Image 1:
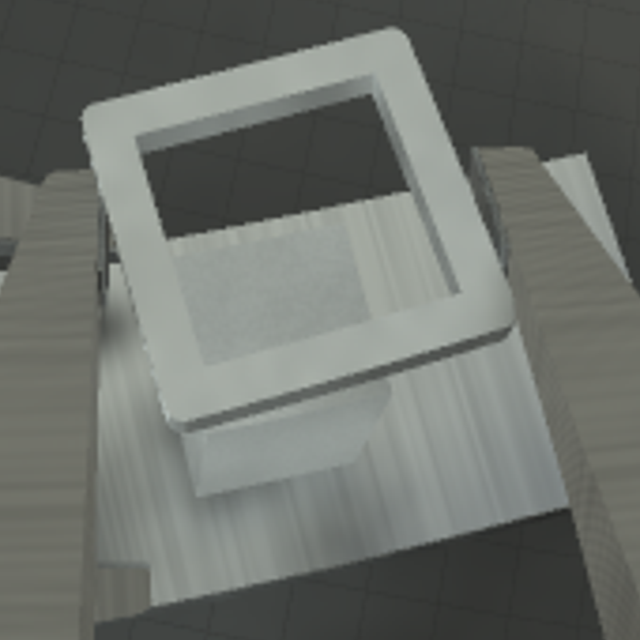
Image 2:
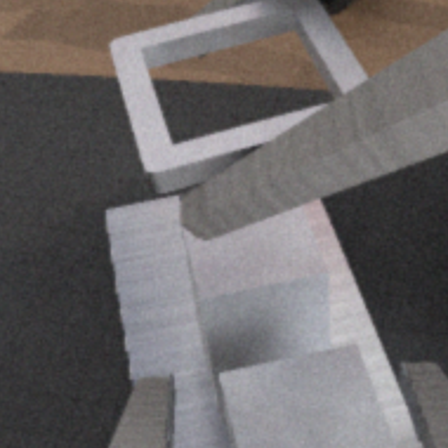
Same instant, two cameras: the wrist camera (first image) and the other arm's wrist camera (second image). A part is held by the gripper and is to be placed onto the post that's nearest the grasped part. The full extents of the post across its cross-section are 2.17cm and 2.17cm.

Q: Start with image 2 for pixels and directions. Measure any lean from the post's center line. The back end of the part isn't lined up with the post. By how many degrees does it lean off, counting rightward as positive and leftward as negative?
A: -3°

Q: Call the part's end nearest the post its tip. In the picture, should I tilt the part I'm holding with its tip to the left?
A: Yes

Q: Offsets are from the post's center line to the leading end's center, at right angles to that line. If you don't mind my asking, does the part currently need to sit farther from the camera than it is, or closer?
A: farther

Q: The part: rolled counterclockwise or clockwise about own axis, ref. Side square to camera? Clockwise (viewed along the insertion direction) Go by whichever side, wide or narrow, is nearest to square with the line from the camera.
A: counterclockwise

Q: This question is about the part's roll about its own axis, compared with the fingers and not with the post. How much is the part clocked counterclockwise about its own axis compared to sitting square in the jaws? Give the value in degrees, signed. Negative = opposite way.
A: 13

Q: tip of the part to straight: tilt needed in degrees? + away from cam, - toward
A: -3°

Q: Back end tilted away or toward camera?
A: toward

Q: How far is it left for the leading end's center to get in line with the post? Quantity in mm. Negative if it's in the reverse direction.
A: 0.8

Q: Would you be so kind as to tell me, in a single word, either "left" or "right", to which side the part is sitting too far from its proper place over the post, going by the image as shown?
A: right

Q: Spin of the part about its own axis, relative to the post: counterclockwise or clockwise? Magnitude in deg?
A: 3° counterclockwise

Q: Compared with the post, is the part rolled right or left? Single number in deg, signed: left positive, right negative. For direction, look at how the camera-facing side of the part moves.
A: -3
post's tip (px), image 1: [277, 325]
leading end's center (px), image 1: [292, 231]
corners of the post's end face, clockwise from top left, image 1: [165, 258], [343, 222], [392, 392], [207, 433]
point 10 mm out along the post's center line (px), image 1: [285, 297]
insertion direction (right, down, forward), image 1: [-0.09, 0.52, 0.85]
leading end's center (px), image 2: [240, 93]
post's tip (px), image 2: [250, 241]
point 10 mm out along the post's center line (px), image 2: [246, 197]
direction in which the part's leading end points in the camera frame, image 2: [0.09, 0.67, 0.74]
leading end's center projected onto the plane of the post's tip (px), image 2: [255, 246]
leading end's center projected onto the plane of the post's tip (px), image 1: [267, 332]
